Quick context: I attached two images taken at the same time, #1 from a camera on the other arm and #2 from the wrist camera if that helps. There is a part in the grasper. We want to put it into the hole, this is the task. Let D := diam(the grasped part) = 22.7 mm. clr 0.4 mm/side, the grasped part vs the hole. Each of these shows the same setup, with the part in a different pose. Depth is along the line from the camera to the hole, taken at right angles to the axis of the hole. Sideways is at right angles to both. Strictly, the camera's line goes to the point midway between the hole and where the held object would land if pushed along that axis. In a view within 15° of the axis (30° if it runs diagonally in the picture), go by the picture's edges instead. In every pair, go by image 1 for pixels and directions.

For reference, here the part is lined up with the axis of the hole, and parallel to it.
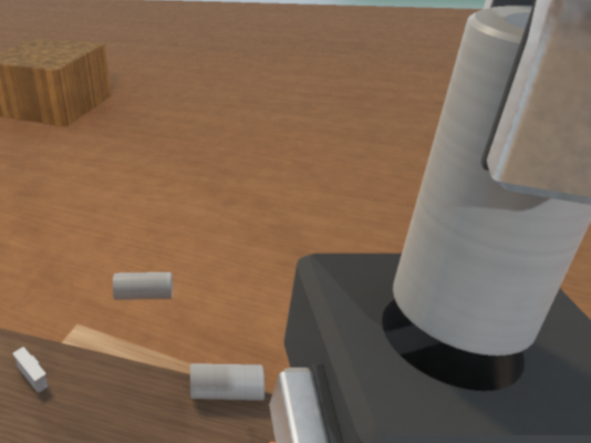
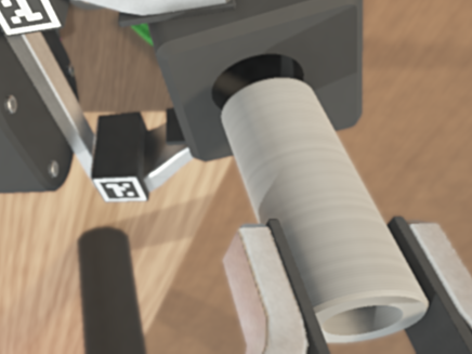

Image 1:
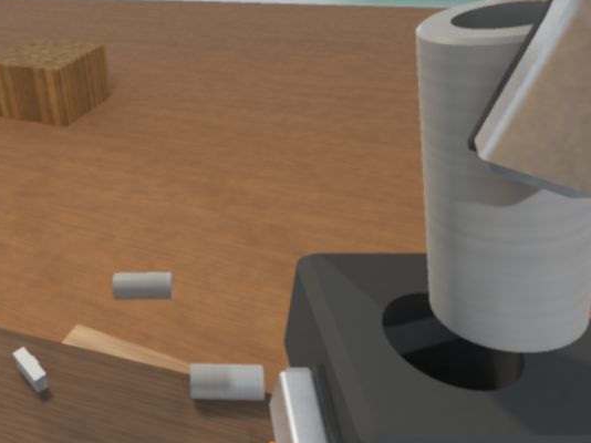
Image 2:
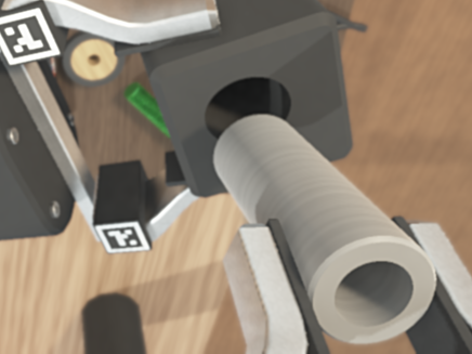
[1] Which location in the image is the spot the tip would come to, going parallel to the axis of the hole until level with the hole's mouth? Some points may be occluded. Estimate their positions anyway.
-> [485, 347]

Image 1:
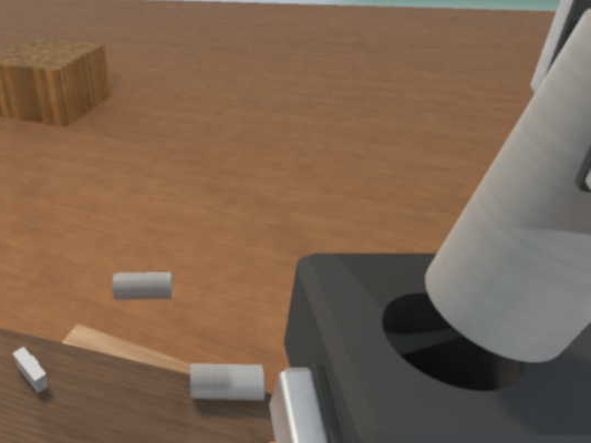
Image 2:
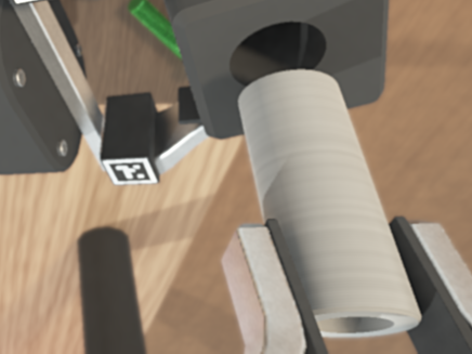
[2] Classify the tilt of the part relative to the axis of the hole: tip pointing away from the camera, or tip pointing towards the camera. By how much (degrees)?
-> Away, 2°
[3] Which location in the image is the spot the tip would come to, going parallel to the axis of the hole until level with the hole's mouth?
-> [477, 342]

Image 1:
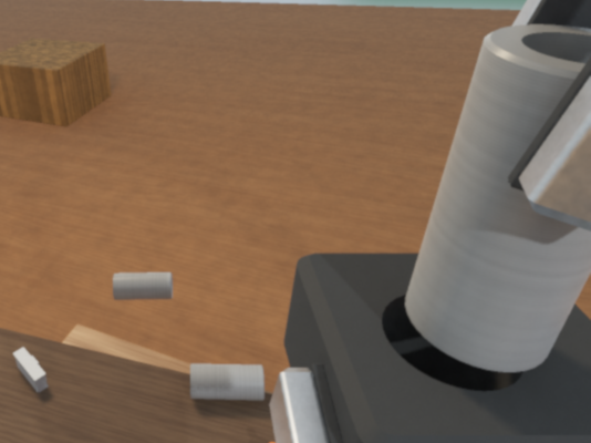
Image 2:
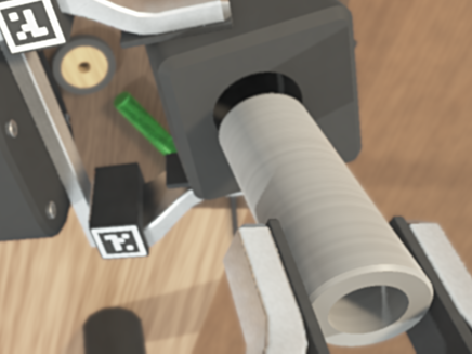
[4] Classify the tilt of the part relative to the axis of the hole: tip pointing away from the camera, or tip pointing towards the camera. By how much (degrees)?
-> Away, 1°
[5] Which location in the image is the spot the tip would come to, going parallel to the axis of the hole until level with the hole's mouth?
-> [465, 341]
